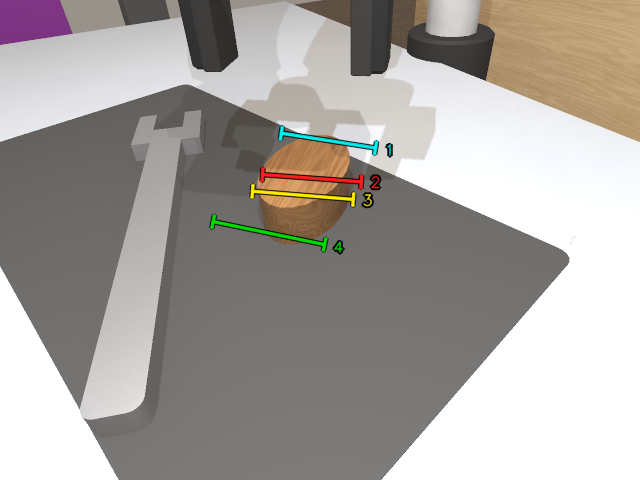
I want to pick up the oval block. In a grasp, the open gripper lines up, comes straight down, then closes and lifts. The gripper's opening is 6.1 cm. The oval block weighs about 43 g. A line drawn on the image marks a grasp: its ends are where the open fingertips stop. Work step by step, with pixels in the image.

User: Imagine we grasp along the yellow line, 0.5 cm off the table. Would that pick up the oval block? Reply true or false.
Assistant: Open fingertips: (252, 191) and (353, 199)
Way in: clear.
The fingers overlap it by 1.8 cm from their tips.
Width at the pads: 4.7 cm
Once gripped, the pads press on it head-on.
Weight: about 43 g
Center of mass: (306, 184), 0.2 cm horizontally from the middle of where it's gripped
The pads can hold that.
Answer: true
